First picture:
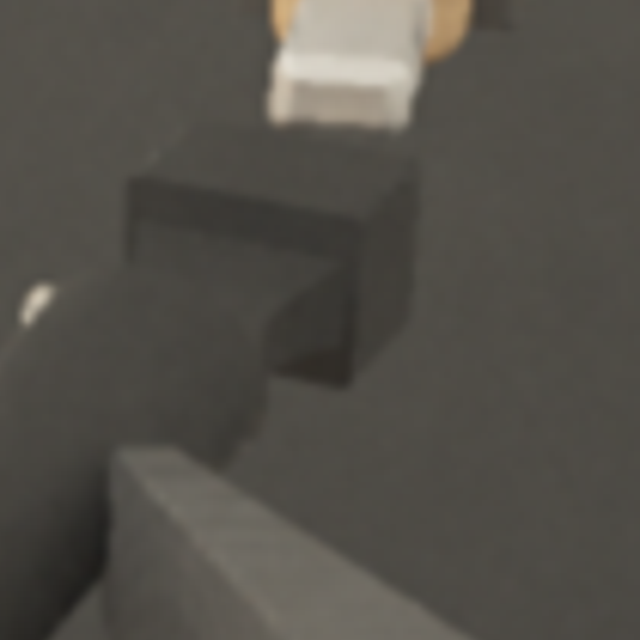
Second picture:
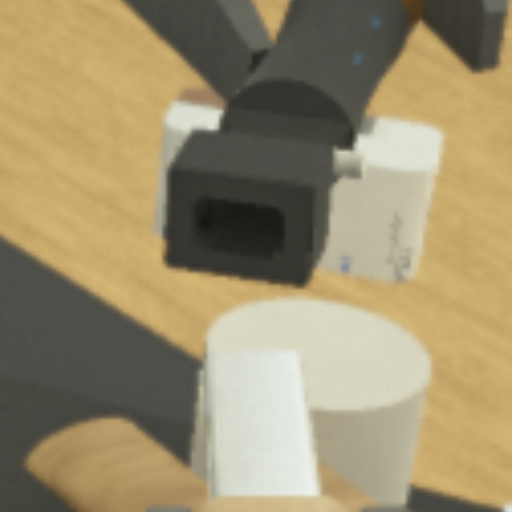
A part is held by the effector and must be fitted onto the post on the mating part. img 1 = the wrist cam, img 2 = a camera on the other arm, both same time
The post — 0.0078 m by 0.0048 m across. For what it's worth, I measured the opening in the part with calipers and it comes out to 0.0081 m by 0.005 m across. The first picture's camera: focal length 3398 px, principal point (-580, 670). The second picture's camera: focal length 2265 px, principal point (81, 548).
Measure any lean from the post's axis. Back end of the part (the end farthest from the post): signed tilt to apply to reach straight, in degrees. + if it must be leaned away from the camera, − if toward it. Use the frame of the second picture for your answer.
-8°
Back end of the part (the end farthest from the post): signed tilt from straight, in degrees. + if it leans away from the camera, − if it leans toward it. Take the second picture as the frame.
8°
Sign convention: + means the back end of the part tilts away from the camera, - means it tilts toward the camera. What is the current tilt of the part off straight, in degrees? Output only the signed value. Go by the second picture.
+8
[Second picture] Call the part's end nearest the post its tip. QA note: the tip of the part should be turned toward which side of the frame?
Right
